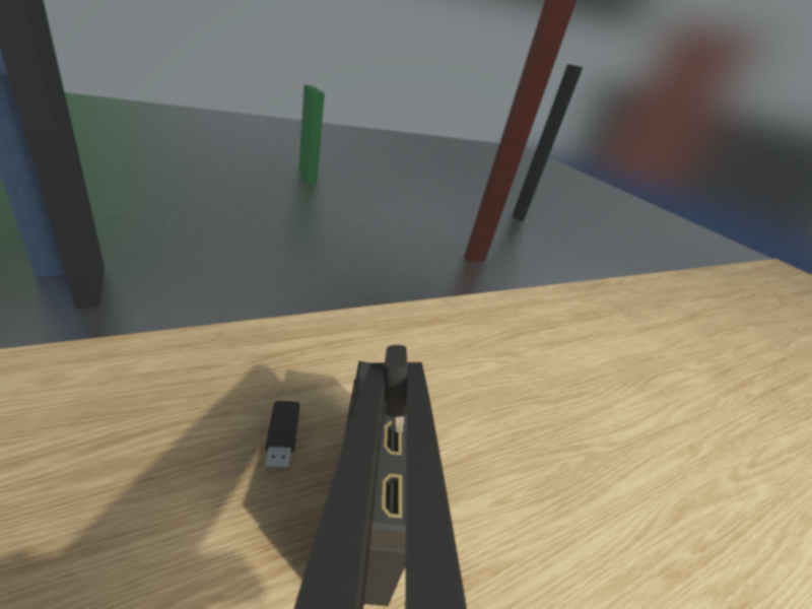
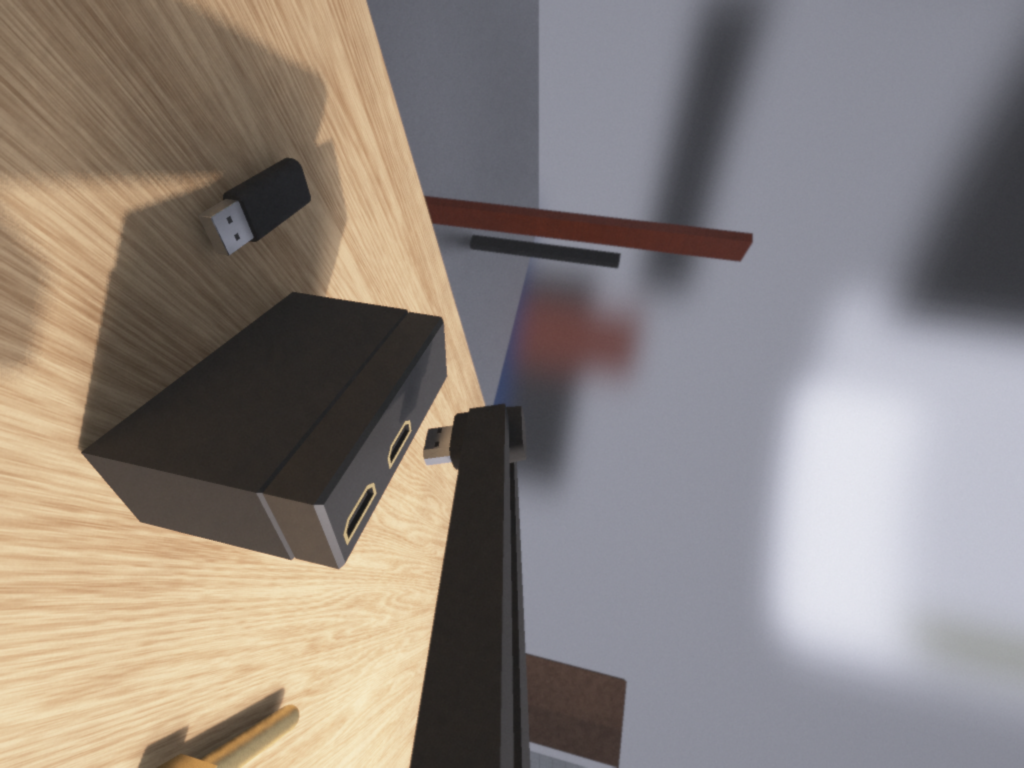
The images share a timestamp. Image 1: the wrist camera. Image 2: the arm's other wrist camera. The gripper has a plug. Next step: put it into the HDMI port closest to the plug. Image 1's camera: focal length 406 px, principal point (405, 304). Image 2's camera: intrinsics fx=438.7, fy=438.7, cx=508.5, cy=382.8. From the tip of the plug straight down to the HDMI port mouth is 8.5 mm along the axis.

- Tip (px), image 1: (397, 421)
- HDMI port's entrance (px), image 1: (393, 437)
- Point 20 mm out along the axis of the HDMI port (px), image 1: (402, 404)
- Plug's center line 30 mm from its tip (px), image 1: (395, 357)
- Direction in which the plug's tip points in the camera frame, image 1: [0.02, 0.94, 0.35]
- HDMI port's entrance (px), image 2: (399, 441)
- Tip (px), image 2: (427, 444)
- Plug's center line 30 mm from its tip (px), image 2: (521, 432)
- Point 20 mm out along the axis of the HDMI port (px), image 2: (460, 453)
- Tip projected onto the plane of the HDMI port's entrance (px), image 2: (401, 439)
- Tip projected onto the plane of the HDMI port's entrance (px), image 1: (394, 434)
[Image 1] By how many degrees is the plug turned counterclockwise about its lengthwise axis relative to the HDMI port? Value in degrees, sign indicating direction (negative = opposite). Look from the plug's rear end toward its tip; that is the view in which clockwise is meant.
-2.6
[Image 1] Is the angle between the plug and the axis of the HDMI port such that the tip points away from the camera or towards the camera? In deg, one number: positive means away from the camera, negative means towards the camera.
-10.4
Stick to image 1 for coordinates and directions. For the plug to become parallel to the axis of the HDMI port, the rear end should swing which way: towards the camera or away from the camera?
Towards
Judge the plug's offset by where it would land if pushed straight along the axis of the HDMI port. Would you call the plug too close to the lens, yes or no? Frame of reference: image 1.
No
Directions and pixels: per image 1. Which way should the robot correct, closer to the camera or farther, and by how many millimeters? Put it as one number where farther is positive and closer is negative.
-1.4 mm
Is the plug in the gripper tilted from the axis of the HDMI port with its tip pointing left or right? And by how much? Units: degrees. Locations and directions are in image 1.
Right, 14.8°
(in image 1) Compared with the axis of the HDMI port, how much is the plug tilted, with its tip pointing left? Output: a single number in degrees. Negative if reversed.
-14.8
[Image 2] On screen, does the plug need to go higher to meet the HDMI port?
No
